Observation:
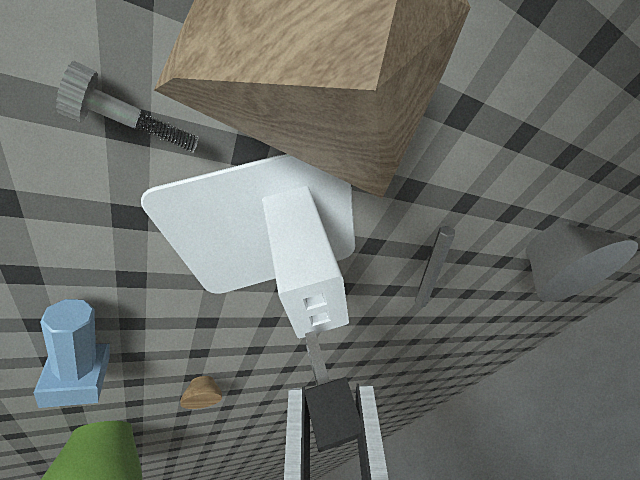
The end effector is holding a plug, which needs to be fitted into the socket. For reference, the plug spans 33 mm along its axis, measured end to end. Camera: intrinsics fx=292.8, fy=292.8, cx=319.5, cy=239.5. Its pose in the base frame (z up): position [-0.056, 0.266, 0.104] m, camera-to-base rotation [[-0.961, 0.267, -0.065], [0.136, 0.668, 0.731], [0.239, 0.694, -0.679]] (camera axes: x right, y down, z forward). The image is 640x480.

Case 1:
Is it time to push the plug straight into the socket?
Not yet. Tilt the plug's tail end 2° left and 7° to the near side, pivoting on its leading end. Twist it 6° counterclockwise, as seen from its tail end. Shift the plug 0.005 m right and 0.011 m to the near side. Then slide it straight in.
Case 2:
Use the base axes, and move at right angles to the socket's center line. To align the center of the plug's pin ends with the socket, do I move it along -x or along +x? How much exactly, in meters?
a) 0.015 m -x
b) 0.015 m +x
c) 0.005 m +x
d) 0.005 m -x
d
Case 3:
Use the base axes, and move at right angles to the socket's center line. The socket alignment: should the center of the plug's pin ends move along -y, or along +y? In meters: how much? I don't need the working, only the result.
-y, 0.011 m
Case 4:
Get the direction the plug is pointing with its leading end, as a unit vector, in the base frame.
[0.03, -0.12, -0.99]
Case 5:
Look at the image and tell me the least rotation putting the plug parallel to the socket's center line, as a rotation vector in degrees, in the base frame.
[7, 2, 0]
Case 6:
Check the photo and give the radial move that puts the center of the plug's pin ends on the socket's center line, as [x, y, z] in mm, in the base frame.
[-5.4, -11.0, 0.0]
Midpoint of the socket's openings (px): (317, 310)
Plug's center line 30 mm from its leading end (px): (336, 434)
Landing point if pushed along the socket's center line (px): (308, 329)
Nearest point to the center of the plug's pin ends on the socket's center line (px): (320, 321)
